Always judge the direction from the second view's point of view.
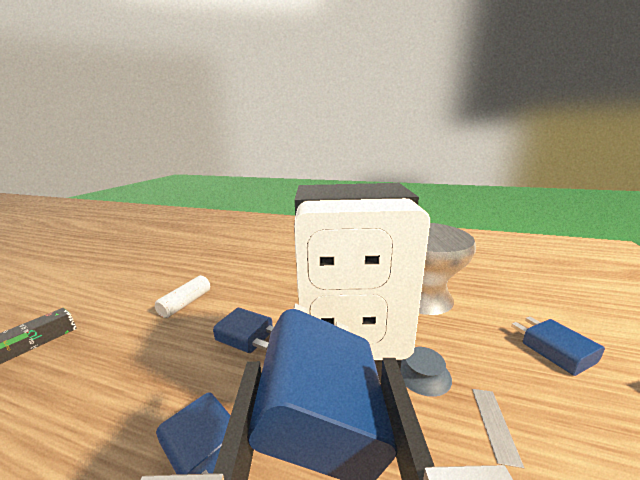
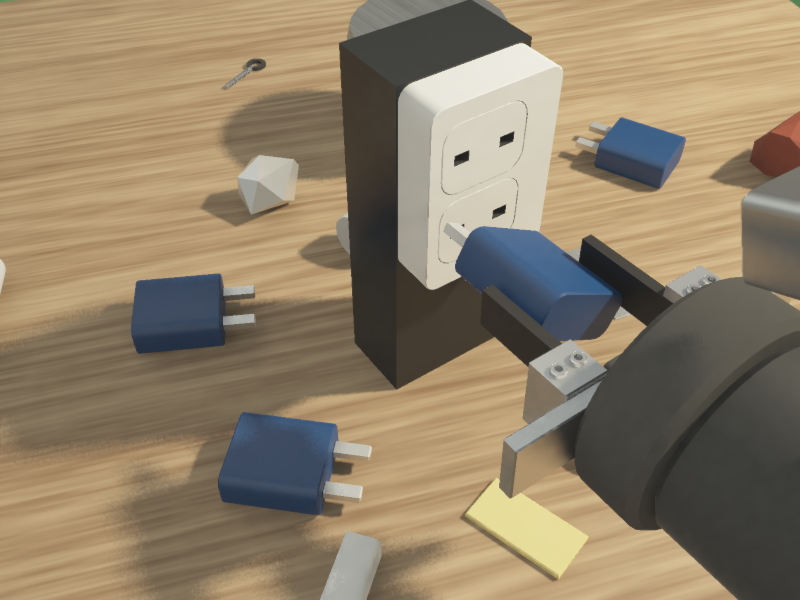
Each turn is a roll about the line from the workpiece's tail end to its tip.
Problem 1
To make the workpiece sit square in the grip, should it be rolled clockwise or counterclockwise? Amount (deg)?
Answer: 29° counterclockwise
